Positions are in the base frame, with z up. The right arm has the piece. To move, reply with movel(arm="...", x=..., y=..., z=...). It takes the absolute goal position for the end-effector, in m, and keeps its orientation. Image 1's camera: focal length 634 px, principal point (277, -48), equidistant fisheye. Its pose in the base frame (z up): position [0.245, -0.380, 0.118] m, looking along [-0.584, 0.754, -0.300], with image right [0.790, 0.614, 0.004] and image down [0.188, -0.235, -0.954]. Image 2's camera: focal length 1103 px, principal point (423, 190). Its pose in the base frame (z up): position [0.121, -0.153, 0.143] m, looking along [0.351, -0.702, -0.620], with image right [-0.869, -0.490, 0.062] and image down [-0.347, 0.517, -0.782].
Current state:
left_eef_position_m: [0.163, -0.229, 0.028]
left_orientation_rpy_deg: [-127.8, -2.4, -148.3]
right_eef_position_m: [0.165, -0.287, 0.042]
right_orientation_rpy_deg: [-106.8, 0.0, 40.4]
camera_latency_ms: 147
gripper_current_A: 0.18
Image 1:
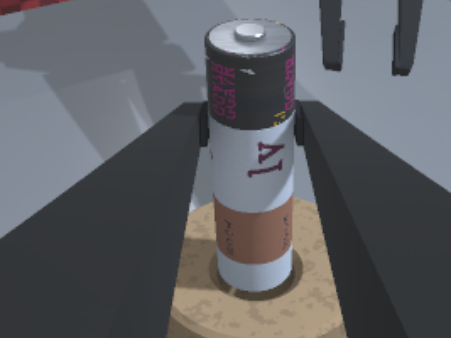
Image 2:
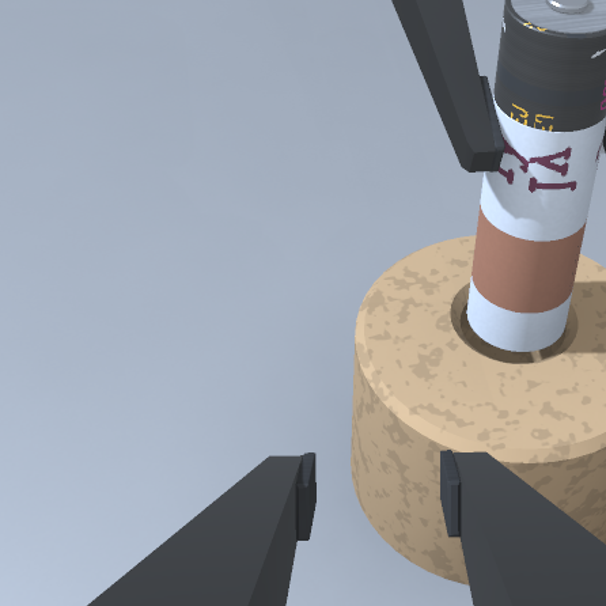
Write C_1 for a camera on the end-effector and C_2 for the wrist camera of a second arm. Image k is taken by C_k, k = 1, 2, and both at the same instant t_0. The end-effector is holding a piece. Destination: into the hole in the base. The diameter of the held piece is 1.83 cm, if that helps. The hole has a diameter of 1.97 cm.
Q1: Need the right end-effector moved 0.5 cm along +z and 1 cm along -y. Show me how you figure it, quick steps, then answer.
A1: Now at [0.165, -0.287, 0.042]
Move by [0.000, -0.010, 0.005]
x: 0.165 + 0.000 = 0.165
y: -0.287 - 0.010 = -0.297
z: 0.042 + 0.005 = 0.047
=> movel(arm="right", x=0.165, y=-0.297, z=0.047)
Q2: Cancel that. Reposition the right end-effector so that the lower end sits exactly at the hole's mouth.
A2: movel(arm="right", x=0.165, y=-0.287, z=0.042)
